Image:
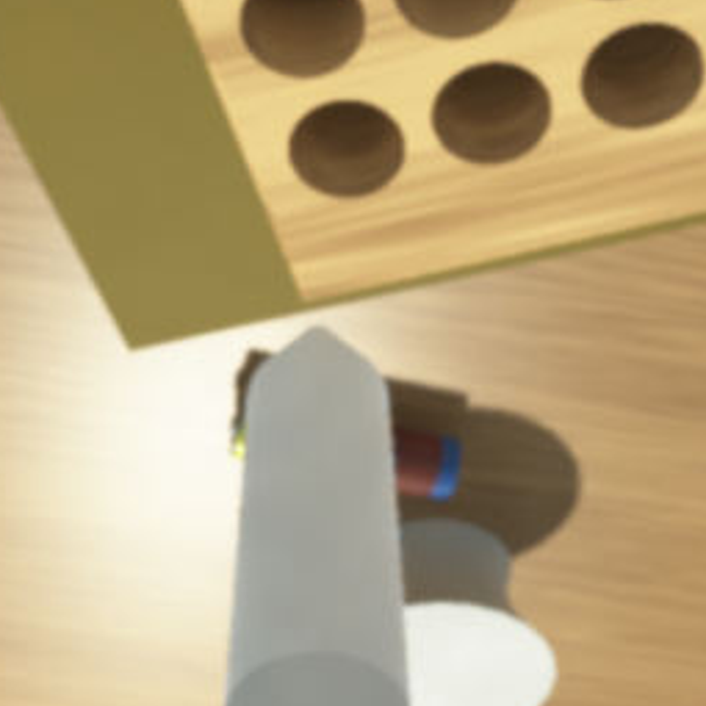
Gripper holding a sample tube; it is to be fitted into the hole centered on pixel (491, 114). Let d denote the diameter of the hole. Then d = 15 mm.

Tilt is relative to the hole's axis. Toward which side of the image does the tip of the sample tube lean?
Left
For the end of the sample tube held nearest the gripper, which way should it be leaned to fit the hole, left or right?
left
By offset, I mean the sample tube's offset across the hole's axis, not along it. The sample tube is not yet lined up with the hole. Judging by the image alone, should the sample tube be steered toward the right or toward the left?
Toward the right
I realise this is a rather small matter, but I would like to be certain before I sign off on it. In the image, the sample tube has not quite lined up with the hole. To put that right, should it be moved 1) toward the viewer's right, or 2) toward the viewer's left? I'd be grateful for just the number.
1
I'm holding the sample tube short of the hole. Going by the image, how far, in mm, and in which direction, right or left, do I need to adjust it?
20.7 mm, right
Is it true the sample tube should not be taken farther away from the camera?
No
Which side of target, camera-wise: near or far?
Near.
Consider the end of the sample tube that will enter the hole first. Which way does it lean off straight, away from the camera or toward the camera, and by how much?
Away from the camera, 12°
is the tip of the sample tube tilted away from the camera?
yes
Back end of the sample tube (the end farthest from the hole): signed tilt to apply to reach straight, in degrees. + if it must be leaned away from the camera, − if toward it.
12°
